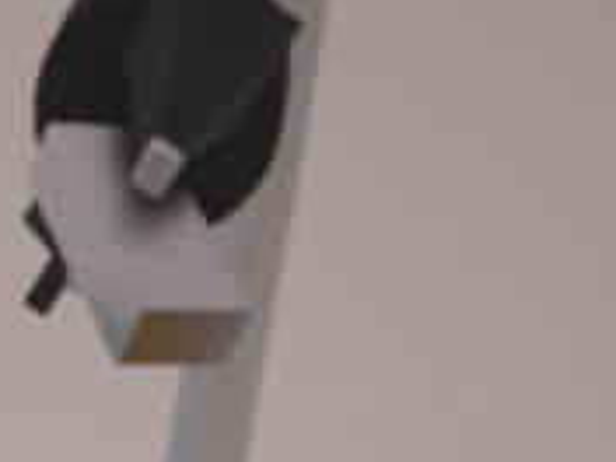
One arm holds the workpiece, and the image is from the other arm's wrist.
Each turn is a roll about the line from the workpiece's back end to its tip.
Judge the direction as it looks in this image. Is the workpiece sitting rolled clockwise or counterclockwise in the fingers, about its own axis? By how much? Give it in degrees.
counterclockwise, 13 deg
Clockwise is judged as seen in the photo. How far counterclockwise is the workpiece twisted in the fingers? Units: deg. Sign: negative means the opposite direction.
13
